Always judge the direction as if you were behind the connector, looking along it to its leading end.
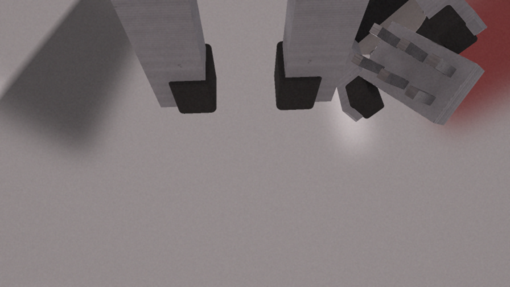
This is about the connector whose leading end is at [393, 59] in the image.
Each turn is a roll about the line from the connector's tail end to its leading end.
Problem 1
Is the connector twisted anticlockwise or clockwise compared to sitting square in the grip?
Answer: clockwise

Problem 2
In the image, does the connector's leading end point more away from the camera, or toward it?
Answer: toward
